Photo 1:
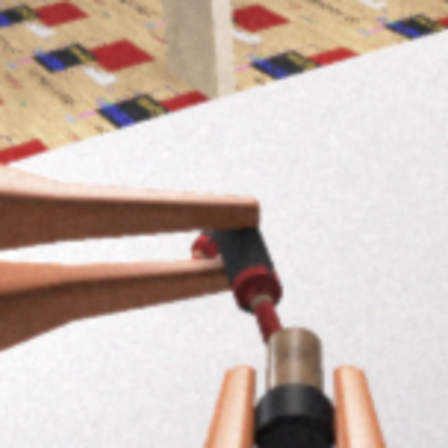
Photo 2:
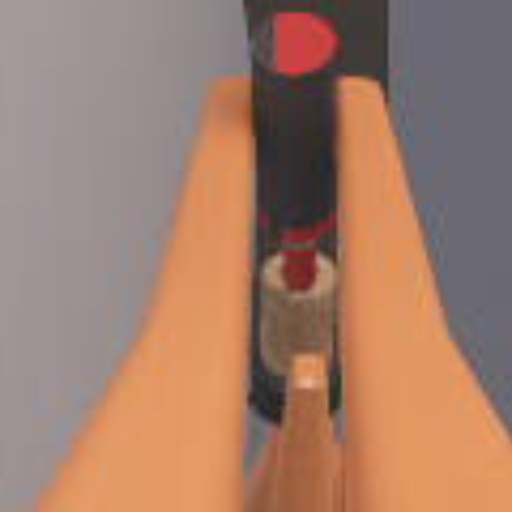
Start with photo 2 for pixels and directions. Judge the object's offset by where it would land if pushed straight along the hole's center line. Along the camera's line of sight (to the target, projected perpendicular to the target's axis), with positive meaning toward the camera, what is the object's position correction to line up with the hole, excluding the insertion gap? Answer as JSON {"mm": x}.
{"mm": -3}
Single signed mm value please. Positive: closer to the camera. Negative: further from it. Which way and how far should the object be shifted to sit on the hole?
-3
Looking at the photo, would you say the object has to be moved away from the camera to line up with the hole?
Yes
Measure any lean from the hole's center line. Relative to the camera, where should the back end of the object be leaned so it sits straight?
Away from the camera
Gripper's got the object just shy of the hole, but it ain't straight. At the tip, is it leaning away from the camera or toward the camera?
Away
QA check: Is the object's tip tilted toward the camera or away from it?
The tip is tilted 13° away from the camera.
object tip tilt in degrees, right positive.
2
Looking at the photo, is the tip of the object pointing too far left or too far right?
It's pointing too far right.
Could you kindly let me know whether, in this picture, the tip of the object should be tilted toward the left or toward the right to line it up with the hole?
The tip should be tilted toward the left.
